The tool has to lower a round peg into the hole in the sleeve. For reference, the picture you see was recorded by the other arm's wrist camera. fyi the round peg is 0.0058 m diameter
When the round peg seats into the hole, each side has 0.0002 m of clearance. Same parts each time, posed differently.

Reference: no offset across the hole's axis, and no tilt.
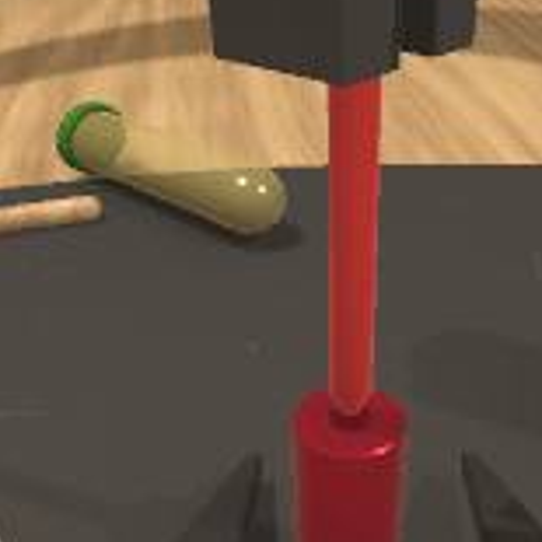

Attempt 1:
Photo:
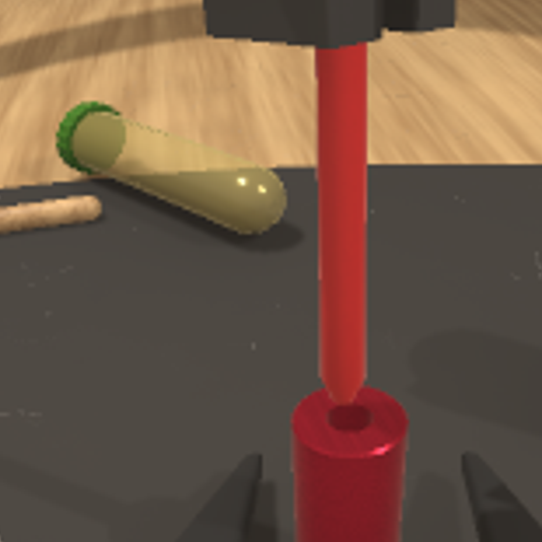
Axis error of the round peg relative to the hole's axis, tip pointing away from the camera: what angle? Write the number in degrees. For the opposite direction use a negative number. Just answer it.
-5.6

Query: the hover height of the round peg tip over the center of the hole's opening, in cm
0.25

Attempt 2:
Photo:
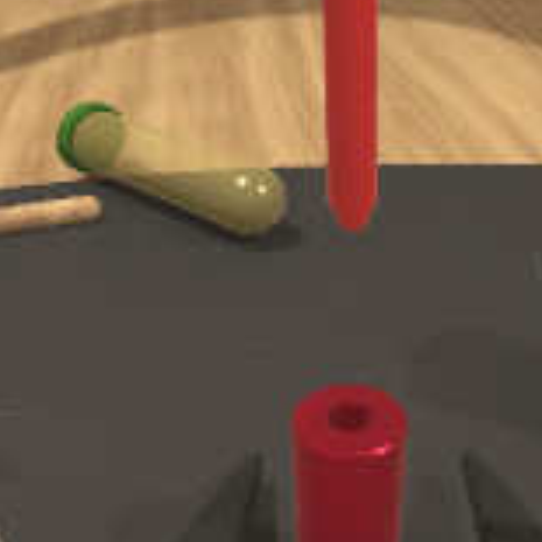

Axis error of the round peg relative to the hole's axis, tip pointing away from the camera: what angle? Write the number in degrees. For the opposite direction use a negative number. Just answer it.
1.6

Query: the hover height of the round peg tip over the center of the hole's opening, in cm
2.78

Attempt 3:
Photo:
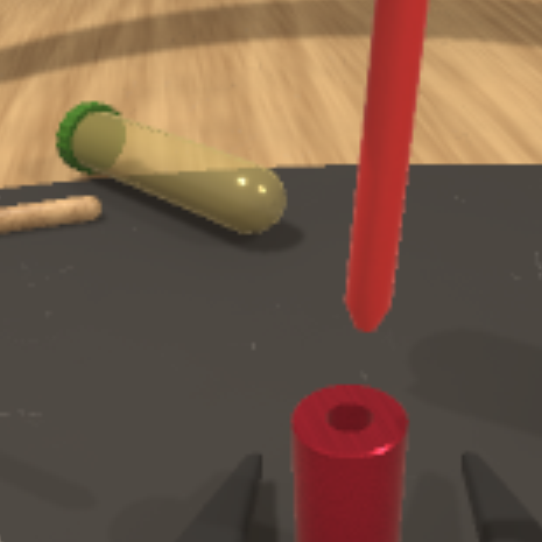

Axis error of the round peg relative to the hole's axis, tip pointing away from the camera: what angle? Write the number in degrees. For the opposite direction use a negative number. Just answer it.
-5.3

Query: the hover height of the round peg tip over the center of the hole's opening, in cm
1.44

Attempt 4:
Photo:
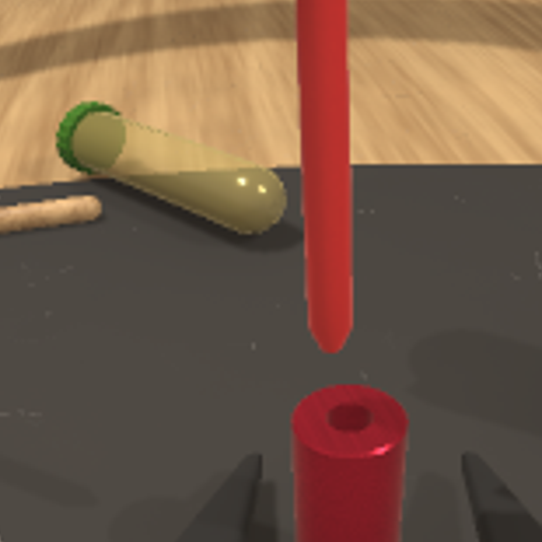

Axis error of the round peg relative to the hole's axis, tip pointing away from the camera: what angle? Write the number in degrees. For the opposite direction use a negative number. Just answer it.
-4.8

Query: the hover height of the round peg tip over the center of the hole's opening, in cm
0.97

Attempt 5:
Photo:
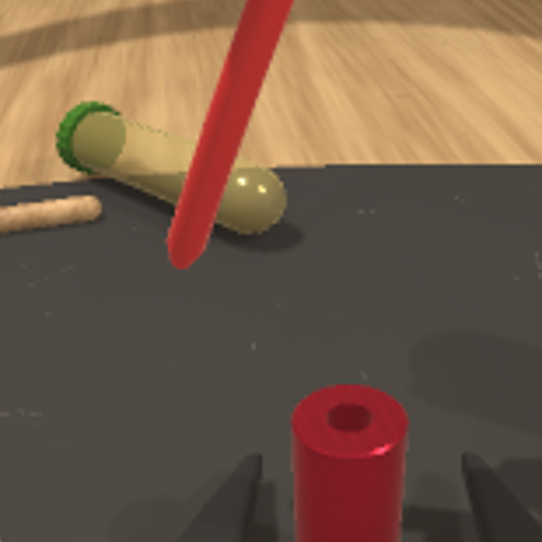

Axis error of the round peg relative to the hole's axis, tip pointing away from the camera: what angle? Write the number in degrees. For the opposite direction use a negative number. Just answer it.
4.6

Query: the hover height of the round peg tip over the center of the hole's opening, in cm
1.16

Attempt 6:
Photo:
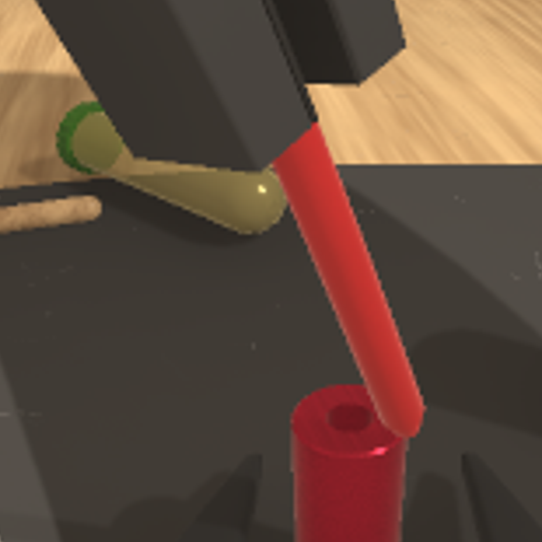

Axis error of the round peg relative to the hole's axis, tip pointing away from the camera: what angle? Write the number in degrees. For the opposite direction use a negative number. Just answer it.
9.3

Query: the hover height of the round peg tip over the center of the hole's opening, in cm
0.28
